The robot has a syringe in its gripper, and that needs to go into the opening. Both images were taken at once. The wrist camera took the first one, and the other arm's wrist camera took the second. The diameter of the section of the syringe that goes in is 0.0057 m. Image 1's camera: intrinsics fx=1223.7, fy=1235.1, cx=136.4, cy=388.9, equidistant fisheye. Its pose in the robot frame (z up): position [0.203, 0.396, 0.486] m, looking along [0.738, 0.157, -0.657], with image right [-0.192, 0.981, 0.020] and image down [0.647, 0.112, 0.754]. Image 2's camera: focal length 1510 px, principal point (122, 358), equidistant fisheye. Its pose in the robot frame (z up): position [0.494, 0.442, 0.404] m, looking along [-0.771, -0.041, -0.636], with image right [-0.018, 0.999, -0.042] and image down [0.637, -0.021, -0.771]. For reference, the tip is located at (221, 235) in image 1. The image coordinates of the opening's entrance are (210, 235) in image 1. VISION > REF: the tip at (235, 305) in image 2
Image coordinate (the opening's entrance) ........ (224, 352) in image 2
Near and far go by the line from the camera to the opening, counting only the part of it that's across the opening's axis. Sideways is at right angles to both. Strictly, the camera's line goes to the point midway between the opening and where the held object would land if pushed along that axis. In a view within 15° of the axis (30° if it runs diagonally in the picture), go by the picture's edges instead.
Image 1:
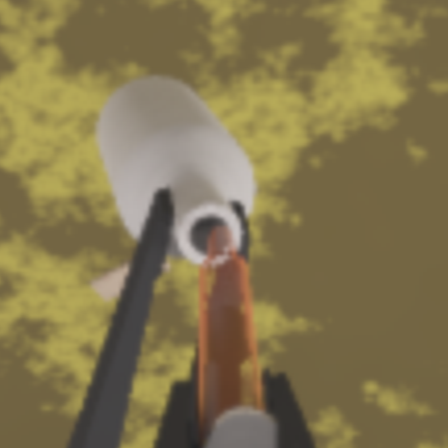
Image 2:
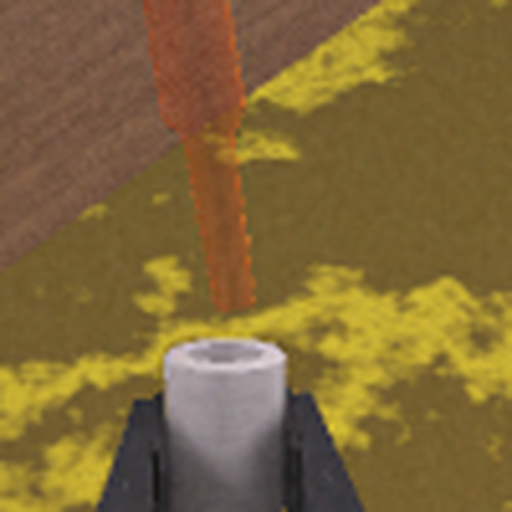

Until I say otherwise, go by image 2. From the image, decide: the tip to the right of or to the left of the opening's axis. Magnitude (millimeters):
right, 1 mm
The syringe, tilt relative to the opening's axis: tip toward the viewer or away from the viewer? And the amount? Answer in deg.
away, 4 deg
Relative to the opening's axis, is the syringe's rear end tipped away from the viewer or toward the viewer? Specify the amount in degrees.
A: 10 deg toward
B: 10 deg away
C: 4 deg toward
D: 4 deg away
C
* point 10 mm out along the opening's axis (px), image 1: (217, 250)
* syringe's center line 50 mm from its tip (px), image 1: (227, 333)
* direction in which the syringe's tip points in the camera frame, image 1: [0.05, -0.44, 0.90]
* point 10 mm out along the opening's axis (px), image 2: (223, 264)
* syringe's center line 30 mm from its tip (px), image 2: (192, 39)
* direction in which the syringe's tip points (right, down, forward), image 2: [0.17, 0.94, 0.29]
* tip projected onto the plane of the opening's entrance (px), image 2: (235, 349)
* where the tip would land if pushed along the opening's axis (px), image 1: (217, 228)
